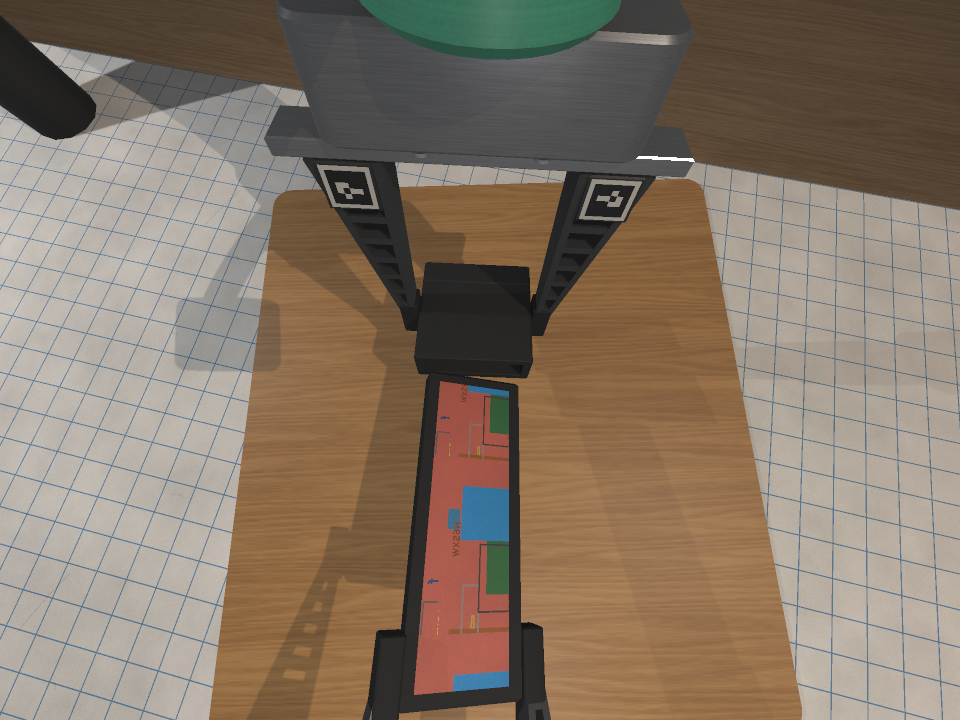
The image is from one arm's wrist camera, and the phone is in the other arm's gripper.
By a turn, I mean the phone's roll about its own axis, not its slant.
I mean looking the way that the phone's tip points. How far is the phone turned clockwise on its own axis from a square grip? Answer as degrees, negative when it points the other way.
-4
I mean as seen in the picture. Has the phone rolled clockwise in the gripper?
no
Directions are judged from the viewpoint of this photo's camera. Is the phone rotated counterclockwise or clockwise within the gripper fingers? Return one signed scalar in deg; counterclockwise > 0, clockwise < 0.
4
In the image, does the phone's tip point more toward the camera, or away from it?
away
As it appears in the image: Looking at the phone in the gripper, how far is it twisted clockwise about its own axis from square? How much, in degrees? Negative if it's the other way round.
-4
